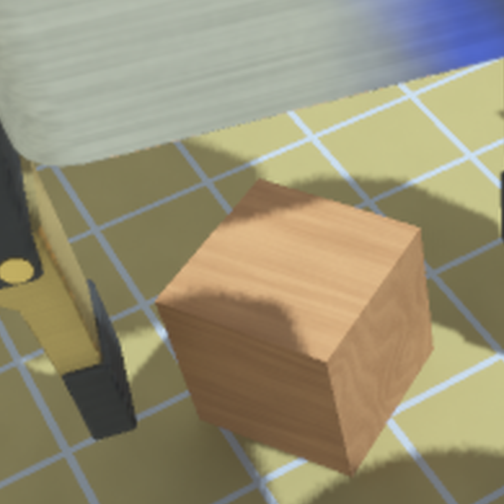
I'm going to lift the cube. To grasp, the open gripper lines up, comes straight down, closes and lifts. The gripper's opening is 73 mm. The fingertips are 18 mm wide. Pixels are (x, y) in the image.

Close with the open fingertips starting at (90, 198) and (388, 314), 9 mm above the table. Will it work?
No.
